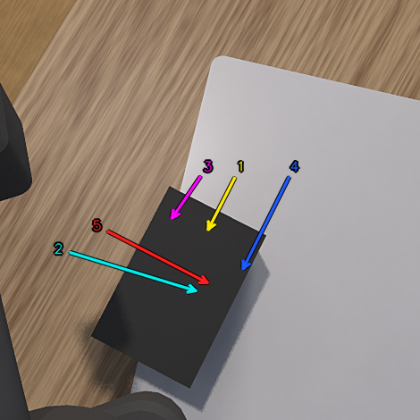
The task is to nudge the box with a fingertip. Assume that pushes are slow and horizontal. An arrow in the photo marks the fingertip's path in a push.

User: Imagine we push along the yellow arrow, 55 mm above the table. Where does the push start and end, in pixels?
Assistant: From (234, 177) to (208, 229)

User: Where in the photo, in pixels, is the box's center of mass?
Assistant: (180, 286)

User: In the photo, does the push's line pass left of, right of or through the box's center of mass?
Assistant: Through it

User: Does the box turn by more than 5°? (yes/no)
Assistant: no
